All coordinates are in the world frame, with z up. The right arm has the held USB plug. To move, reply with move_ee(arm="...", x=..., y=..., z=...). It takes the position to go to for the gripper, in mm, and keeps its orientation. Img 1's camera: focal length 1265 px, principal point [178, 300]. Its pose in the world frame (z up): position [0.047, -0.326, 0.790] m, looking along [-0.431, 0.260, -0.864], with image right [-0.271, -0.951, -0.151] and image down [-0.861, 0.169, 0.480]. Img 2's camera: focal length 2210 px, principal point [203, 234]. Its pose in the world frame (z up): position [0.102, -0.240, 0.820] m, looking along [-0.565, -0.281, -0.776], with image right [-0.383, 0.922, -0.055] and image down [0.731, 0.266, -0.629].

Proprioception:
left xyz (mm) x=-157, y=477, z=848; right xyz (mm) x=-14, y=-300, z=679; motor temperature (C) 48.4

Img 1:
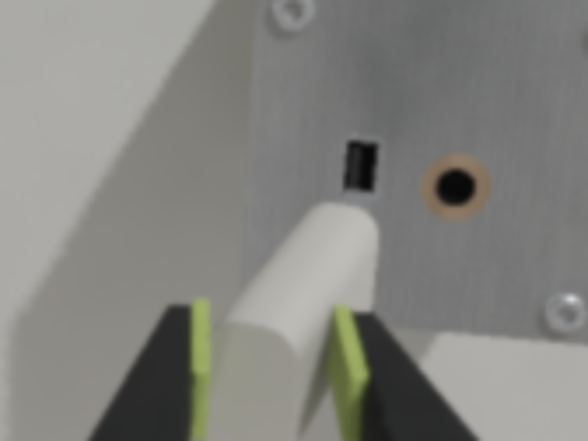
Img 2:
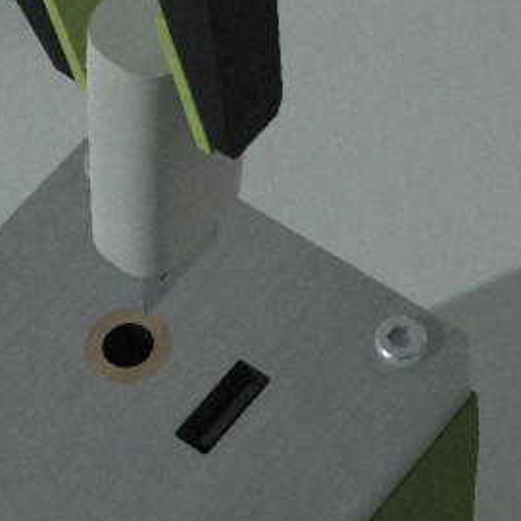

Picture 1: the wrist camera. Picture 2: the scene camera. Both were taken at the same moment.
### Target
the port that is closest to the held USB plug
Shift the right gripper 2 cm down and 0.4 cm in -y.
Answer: move_ee(arm="right", x=-14, y=-304, z=659)
